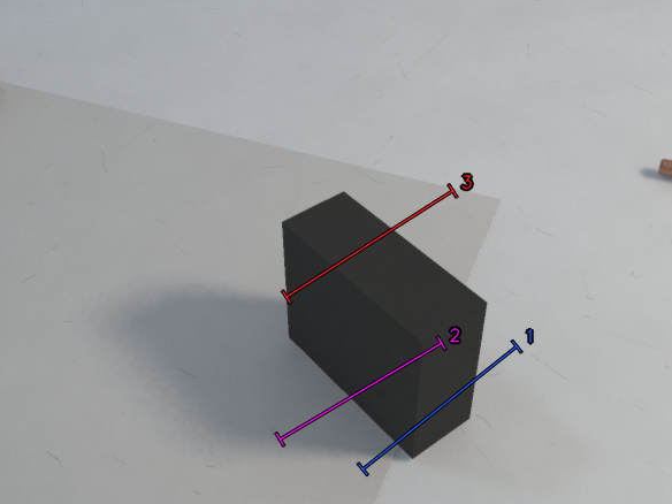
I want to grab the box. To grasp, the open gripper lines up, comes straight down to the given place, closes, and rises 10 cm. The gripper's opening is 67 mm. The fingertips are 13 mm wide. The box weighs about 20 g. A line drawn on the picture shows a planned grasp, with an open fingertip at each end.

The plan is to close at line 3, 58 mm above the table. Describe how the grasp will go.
The fingers miss it, and close on air.
